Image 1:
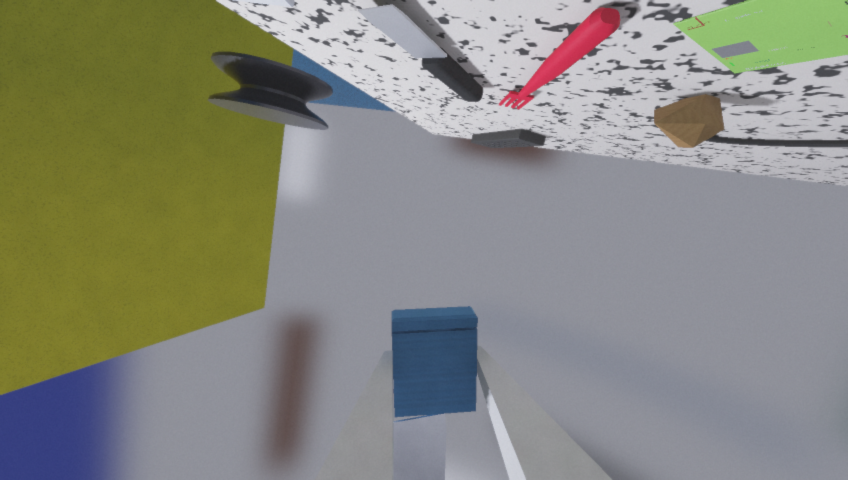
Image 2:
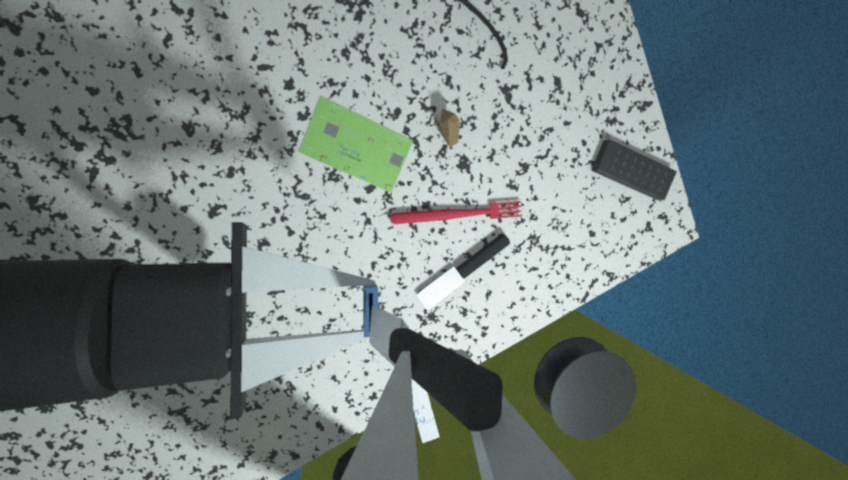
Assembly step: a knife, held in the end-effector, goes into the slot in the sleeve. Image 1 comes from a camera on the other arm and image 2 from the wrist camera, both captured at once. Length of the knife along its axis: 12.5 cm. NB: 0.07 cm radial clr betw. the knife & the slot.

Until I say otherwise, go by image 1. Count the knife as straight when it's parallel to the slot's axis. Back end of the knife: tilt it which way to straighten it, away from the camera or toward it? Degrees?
Toward the camera, 13°
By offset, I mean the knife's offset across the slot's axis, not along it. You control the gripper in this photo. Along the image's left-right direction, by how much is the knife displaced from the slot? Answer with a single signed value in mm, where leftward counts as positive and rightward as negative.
+6 mm
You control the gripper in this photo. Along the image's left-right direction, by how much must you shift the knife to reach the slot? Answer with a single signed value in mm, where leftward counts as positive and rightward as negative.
-6 mm
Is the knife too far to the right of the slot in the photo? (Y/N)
N
